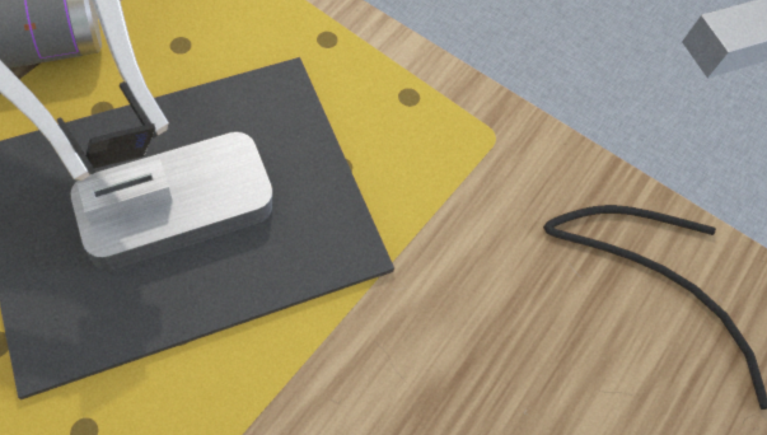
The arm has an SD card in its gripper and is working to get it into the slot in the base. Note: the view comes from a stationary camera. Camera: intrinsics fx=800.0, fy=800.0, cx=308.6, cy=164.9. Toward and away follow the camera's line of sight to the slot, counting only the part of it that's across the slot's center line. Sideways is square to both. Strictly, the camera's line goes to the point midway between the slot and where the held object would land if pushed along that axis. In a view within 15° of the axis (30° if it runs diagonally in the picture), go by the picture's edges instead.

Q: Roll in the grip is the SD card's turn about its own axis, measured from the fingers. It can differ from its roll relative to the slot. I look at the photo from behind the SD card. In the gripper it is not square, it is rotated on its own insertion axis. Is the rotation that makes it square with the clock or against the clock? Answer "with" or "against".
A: against
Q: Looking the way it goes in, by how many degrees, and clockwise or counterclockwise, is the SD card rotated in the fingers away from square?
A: It's rotated 14° clockwise away from square.
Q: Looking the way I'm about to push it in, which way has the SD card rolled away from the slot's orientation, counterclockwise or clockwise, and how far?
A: Counterclockwise, 3°.
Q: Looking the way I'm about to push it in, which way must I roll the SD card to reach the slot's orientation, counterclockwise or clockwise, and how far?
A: Clockwise, 3°.
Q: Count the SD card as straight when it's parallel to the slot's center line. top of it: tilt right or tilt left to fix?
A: left
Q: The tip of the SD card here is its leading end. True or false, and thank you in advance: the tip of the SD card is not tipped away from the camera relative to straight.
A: False
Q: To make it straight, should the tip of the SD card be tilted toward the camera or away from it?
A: The tip should be tilted 15° toward the camera.
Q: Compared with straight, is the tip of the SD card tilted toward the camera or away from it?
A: The tip is tilted 15° away from the camera.
